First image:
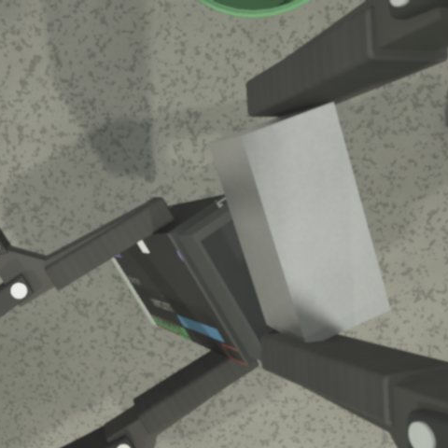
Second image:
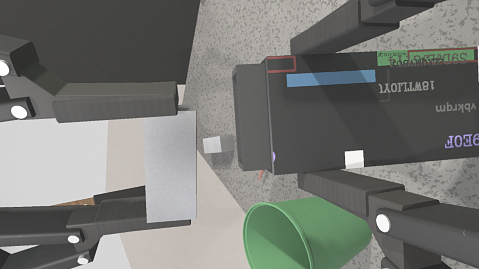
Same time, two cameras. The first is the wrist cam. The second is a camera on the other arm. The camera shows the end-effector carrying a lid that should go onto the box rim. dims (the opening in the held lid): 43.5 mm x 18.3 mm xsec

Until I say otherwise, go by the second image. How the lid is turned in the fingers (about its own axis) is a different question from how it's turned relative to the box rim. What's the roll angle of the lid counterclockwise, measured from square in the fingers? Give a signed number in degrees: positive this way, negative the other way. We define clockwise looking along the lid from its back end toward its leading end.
18
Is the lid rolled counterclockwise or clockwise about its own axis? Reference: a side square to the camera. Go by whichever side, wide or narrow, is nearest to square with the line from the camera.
clockwise
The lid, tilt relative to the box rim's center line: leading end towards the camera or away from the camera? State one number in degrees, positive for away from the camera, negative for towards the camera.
7
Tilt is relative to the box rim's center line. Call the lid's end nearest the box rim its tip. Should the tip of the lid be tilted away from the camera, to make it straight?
No
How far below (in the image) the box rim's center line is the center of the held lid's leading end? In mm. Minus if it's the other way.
16
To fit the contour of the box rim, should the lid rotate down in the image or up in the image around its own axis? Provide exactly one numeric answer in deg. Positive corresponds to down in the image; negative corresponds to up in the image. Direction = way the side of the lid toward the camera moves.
-11
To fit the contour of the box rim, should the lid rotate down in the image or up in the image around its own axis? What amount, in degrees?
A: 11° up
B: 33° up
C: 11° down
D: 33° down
A
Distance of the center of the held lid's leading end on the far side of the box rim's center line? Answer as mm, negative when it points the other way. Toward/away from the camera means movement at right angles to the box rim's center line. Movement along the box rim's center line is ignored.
6
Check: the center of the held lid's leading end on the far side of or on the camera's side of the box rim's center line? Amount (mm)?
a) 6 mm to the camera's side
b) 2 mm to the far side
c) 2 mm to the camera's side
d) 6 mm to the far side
d
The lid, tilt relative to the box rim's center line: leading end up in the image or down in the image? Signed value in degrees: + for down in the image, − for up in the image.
3
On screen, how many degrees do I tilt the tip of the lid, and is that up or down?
3°, up
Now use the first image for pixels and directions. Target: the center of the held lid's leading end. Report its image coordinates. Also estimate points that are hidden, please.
[276, 221]
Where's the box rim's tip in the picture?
[256, 283]
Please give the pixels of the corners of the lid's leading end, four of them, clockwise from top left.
[207, 143], [286, 113], [339, 292], [266, 324]
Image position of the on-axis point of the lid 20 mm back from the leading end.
[319, 227]
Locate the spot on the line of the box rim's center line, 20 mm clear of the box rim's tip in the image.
[294, 289]
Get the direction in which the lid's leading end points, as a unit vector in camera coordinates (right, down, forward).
[-0.23, -0.13, 0.97]
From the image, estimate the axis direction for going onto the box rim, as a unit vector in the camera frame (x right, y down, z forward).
[-0.29, -0.02, 0.96]
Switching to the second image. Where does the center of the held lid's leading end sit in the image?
[194, 159]
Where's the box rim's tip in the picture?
[237, 118]
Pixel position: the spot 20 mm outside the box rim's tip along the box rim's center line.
[189, 122]
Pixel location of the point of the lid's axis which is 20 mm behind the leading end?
[147, 161]
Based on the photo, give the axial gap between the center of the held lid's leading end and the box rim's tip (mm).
19 mm
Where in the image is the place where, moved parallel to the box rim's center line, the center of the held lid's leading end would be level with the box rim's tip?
[238, 155]
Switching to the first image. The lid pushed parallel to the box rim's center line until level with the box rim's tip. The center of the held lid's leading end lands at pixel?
[240, 224]
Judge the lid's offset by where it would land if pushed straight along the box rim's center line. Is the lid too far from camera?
No
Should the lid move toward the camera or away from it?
away
